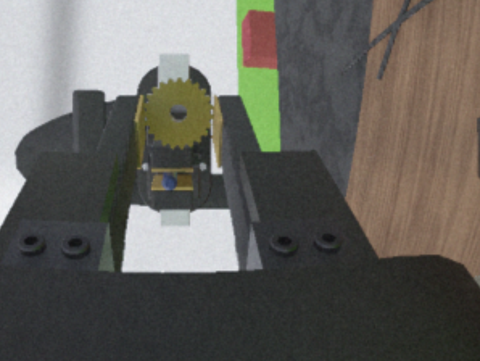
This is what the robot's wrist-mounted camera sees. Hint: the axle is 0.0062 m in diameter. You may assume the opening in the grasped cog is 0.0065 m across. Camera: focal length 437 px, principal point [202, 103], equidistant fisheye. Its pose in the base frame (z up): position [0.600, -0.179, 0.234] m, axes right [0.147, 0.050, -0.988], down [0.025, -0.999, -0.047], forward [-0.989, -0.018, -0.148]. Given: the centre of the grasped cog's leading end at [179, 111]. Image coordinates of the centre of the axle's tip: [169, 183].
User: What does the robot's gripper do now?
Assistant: Swing the grasped cog's rear end 2° to the right, pivoting on its leading end. Shift the grasped cog 4 mm to the left and 29 mm toward the bottom of the picture. Then guide it straight on.
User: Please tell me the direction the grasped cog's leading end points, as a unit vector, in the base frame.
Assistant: [-0.99, 0.02, -0.13]
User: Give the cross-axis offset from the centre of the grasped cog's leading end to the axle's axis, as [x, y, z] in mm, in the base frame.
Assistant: [-0.2, -29.2, 2.5]
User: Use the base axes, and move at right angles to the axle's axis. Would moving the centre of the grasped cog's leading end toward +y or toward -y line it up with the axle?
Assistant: -y
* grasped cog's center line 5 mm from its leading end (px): [178, 112]
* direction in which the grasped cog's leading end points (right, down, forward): [-0.02, -0.04, 1.00]
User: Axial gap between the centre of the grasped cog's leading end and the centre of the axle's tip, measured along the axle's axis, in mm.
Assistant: Hard to tell from nearly end-on: probably 0 to 16 mm. A look from the side would settle it.
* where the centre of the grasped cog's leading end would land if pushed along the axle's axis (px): [179, 111]
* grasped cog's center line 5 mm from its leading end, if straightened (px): [179, 112]
